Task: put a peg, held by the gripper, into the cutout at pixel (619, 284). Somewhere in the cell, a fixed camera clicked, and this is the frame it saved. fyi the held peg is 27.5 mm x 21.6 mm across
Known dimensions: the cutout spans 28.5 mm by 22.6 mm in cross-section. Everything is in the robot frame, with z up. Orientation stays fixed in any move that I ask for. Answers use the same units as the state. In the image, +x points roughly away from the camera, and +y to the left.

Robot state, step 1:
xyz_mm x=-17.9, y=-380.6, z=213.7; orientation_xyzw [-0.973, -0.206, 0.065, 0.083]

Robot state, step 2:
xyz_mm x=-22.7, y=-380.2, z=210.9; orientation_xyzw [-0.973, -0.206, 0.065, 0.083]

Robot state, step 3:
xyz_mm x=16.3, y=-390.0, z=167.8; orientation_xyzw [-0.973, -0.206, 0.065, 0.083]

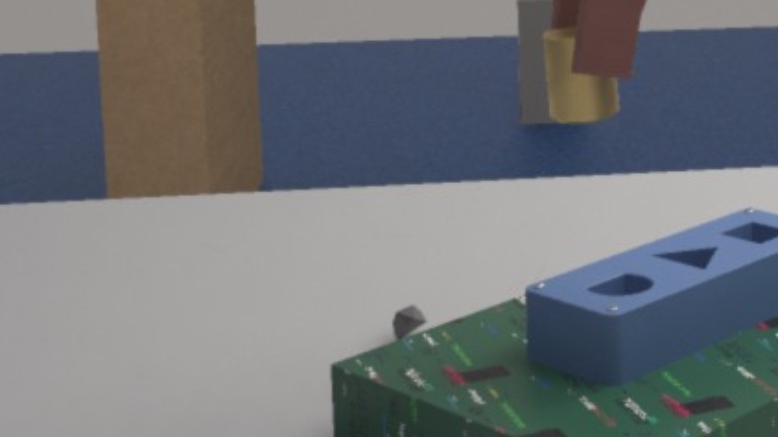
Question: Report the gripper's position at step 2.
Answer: x=-22.7, y=-380.2, z=210.9
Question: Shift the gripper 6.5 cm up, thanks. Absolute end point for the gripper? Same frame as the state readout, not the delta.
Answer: x=16.3, y=-390.0, z=232.8
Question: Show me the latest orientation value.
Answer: [-0.973, -0.206, 0.065, 0.083]
